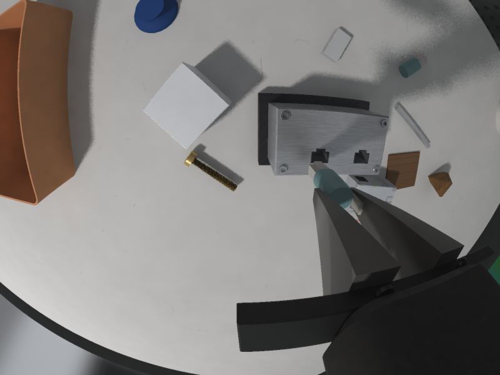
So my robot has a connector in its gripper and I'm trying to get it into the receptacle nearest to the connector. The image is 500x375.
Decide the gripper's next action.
Move the connector 6.9 mm to the right and 3.6 mm toward the top of the picture. Then guide it straight in.
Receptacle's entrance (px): (320, 157)
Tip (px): (316, 169)
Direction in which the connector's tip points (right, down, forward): [-0.02, -0.45, 0.89]
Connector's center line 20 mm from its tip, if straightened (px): (327, 181)
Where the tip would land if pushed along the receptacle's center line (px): (310, 161)
